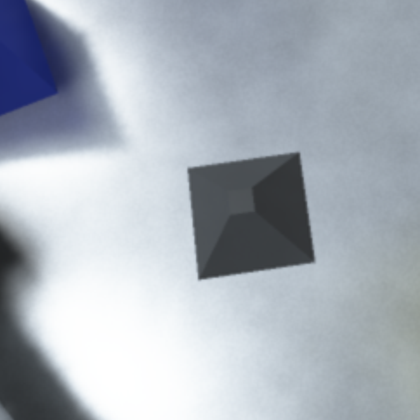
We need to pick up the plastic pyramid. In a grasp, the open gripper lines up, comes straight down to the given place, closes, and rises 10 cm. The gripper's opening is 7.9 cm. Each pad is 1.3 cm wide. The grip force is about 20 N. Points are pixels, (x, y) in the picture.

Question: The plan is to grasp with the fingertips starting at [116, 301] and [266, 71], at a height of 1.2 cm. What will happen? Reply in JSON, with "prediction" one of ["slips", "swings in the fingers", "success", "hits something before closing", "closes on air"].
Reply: {"prediction": "slips"}
